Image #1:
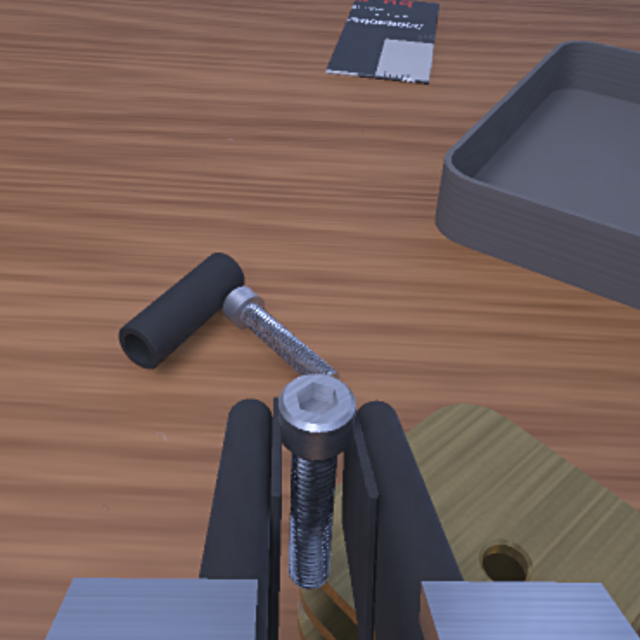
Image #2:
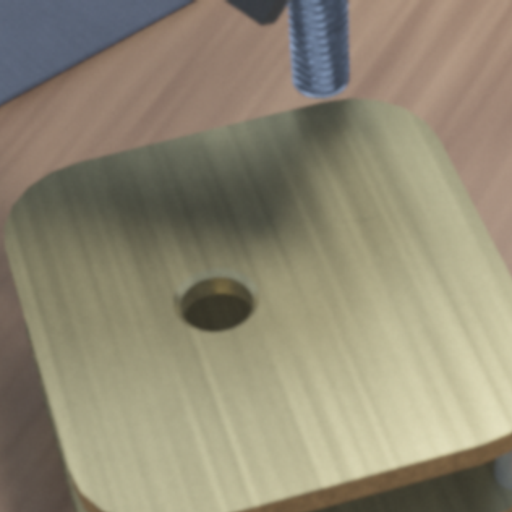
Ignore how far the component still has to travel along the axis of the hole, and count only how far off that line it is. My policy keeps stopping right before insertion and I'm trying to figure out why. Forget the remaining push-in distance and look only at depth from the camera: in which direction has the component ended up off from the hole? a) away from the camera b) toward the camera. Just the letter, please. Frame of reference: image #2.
a

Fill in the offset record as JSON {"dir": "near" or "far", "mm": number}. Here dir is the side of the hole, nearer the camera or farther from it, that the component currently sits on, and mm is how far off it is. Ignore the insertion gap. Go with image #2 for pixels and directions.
{"dir": "far", "mm": 36}

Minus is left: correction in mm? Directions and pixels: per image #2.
-16 mm
